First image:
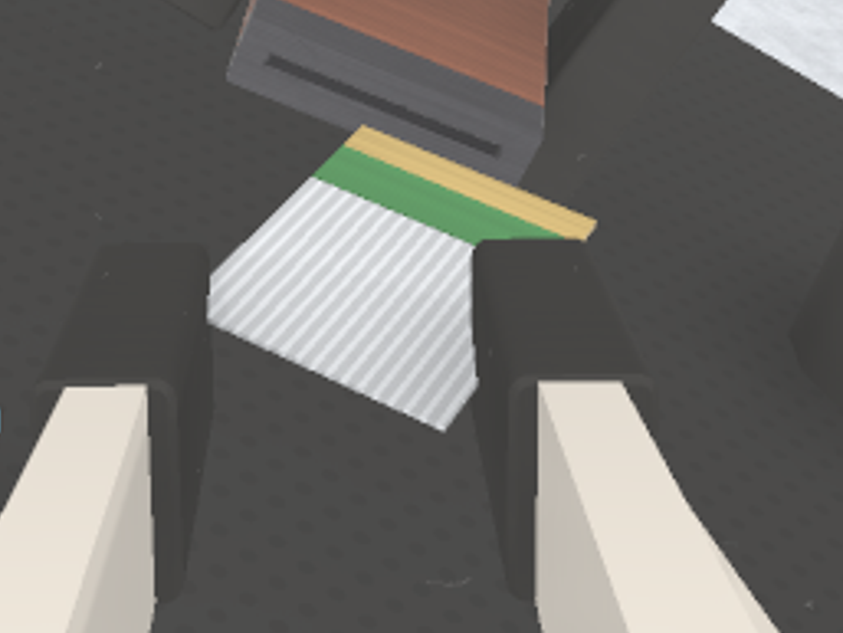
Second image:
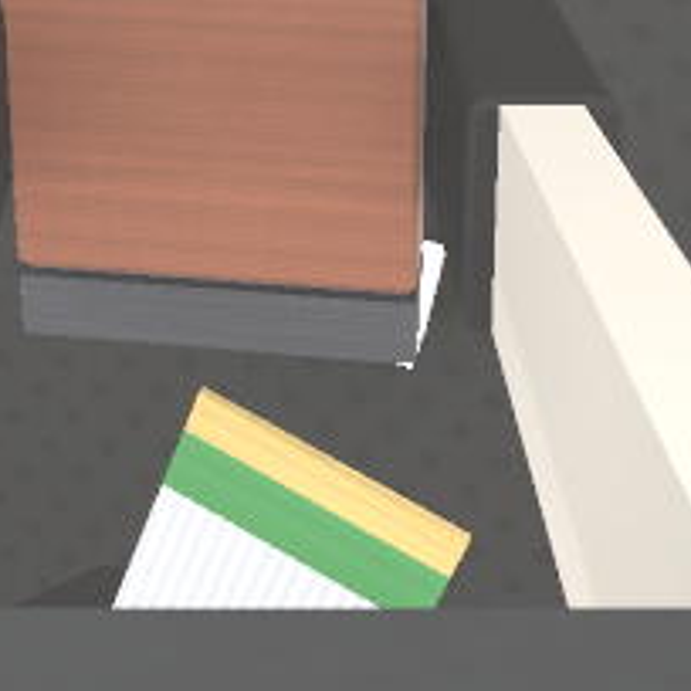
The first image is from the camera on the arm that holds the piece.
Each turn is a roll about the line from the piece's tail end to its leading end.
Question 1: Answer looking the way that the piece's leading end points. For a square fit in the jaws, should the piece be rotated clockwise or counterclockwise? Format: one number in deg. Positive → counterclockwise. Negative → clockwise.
11

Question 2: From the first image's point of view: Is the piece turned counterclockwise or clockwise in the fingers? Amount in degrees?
Clockwise, 11°

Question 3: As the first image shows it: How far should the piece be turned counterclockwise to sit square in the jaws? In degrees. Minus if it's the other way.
11
